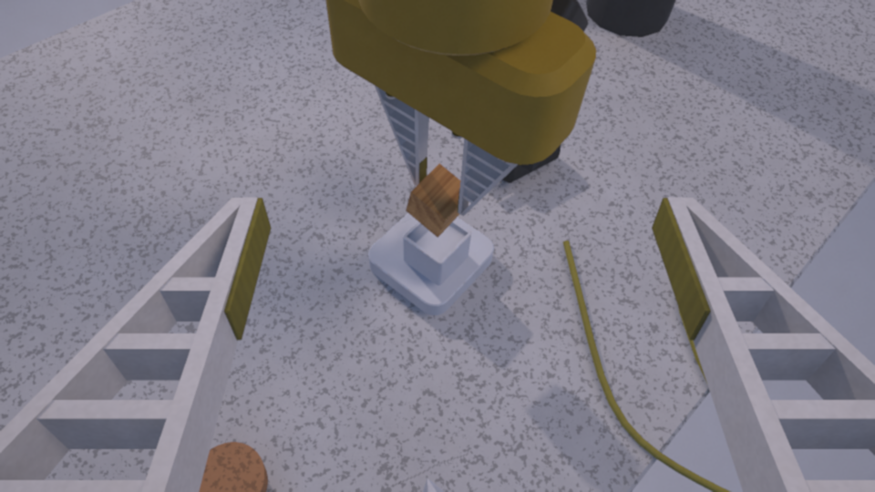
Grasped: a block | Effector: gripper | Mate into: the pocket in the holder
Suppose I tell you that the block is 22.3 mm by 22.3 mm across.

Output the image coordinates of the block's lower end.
(435, 210)
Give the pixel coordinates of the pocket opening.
(437, 234)
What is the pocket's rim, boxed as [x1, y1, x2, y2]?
[406, 209, 468, 260]
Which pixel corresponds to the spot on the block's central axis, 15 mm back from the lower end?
(439, 198)
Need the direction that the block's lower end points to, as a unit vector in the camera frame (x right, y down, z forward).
[-0.16, 0.35, 0.92]
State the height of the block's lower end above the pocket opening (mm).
26.9
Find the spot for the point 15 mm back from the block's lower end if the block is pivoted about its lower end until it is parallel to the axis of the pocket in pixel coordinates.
(436, 192)
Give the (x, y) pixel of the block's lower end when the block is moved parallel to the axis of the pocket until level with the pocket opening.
(433, 239)
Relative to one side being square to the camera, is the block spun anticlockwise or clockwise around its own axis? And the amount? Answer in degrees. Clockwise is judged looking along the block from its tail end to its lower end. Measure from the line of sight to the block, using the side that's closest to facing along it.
21 degrees clockwise
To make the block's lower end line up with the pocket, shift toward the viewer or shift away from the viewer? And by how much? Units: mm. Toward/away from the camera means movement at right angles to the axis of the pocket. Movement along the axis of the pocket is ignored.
3.4 mm away
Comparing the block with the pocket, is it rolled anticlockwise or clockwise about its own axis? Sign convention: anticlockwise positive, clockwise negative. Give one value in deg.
1
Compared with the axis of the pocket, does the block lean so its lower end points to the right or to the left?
left
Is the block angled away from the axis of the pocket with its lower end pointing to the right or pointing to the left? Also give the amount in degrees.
8 degrees left
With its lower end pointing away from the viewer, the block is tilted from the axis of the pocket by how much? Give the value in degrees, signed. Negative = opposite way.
13
